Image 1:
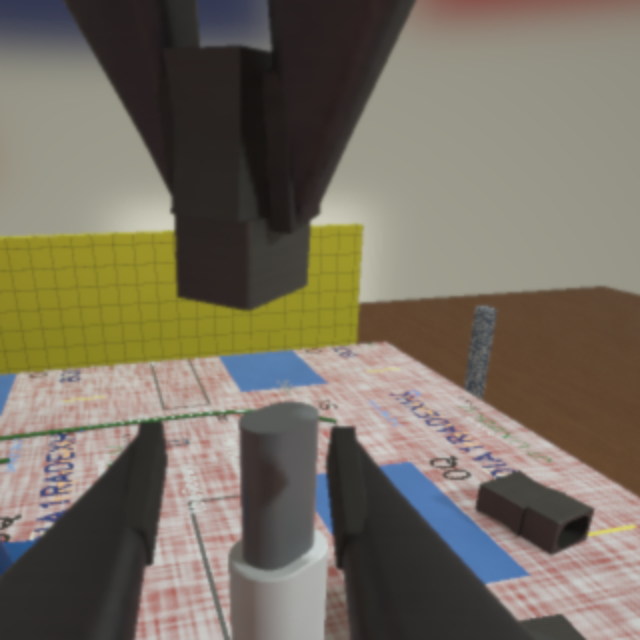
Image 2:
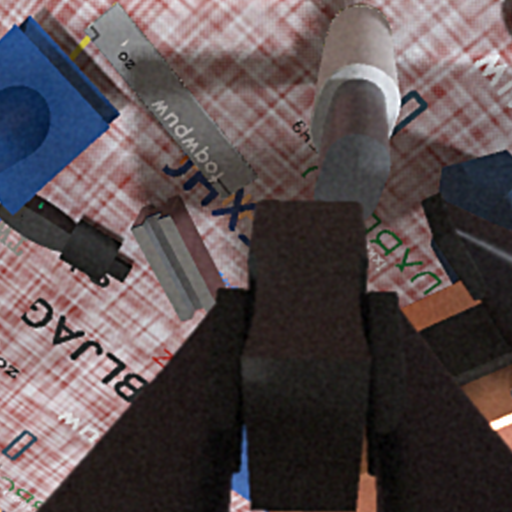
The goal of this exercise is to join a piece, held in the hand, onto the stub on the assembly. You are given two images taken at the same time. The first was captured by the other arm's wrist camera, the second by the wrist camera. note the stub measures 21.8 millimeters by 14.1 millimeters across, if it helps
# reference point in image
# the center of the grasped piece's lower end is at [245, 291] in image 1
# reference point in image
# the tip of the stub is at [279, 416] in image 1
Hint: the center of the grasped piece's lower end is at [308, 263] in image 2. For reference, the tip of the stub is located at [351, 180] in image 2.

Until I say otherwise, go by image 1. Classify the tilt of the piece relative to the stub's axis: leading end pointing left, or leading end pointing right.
Left
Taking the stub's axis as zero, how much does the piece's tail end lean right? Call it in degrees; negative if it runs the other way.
2
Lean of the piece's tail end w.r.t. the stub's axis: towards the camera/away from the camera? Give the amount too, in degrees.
Towards, 3°
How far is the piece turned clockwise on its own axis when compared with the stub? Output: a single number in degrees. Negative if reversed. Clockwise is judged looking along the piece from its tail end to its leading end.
-15
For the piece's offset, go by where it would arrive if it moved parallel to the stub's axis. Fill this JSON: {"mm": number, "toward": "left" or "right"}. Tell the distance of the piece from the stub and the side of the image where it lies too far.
{"mm": 8, "toward": "left"}
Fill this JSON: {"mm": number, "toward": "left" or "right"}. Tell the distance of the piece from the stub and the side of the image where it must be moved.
{"mm": 8, "toward": "right"}
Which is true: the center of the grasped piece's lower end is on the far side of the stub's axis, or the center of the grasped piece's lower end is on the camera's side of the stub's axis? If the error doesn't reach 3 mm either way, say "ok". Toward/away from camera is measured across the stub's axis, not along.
ok
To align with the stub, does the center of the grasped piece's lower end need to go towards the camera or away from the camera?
Towards
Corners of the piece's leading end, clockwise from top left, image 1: [174, 297], [241, 274], [309, 285], [249, 312]
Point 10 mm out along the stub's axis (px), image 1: [279, 377]
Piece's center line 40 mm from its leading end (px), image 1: [247, 84]
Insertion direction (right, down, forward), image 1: [0.01, 0.91, 0.41]
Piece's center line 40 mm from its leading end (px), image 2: [305, 420]
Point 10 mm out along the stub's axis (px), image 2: [350, 201]
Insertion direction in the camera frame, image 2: [0.06, -0.56, 0.83]
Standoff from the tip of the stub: 30 mm
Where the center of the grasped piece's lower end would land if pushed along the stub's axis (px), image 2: [317, 191]
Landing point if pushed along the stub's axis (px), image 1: [247, 414]
